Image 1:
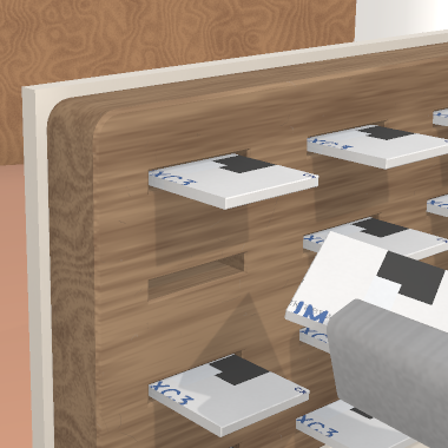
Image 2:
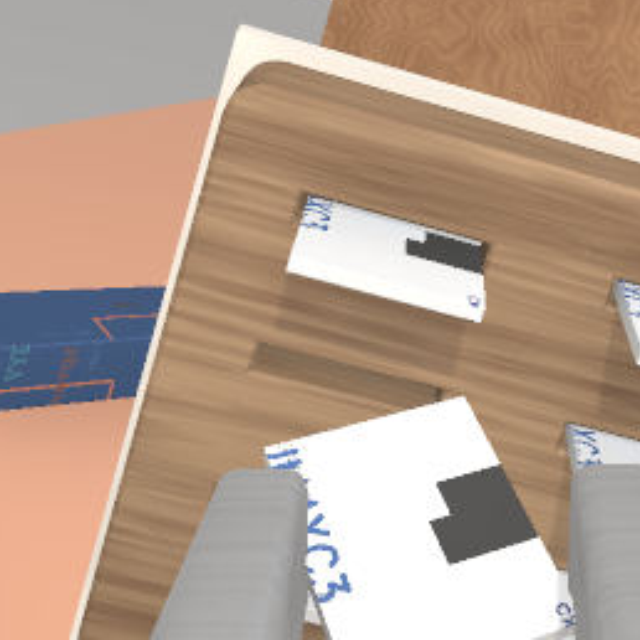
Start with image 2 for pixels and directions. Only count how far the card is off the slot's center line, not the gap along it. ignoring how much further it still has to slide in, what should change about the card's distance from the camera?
make it farther

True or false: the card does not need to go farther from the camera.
False

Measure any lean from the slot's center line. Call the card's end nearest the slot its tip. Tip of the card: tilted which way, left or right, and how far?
24° to the left

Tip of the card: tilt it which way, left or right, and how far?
24° to the right

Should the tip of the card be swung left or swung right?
It should be swung right.

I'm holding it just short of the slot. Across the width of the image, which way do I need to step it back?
To the left.

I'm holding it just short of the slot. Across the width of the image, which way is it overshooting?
To the right.

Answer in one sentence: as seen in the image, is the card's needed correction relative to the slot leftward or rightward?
Its needed correction is leftward.

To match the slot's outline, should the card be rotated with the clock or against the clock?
with

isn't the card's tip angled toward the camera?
yes

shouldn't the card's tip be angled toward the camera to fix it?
no
